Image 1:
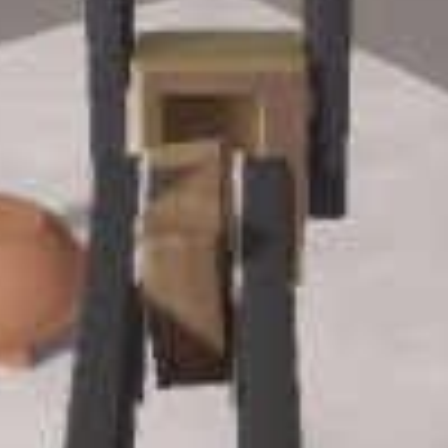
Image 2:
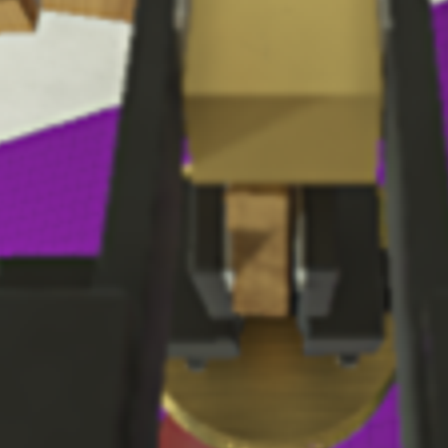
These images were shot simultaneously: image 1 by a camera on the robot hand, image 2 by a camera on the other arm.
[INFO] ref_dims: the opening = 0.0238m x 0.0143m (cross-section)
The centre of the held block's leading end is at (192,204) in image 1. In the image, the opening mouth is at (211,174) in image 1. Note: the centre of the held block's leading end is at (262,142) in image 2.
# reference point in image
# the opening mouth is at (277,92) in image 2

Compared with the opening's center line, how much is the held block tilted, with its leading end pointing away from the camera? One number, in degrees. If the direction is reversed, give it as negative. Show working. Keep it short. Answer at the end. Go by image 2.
Leading end at (262,142)
30 mm back along its center line: (266,256)
If it were straight, that would be at (266,256)
The difference has a component of 0.0 px toward the camera
At about 5.22 px/mm, that's 0.0 / 5.22 = 0.0 mm
Its rear end leans asin(0.0 / 30) = 0° that way
Final answer: 0

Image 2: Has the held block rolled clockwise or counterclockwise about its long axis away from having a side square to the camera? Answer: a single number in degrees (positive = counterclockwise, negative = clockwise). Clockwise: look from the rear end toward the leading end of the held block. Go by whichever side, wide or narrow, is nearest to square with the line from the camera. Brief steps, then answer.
Across its leading end, its midline runs from (239,141) to (286,144)
Square to the camera, that would run from (238,143) to (286,142)
So it's rolled about 8° counterclockwise
Final answer: 8

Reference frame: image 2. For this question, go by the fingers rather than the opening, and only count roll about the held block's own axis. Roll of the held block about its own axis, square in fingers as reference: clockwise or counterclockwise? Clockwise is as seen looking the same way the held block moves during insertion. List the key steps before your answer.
Across its leading end, its midline runs from (239,141) to (286,144)
Square in the fingers, that would run from (238,143) to (286,142)
So it's rolled about 7° counterclockwise
Final answer: Counterclockwise
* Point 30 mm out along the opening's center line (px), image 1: (210,259)
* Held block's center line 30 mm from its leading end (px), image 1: (187,301)
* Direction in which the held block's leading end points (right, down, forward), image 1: [0.03, -0.28, 0.96]
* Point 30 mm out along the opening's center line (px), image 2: (280,215)
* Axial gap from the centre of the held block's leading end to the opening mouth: 11.7 mm
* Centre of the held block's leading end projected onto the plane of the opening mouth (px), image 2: (261,91)
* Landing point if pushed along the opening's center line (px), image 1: (194,175)
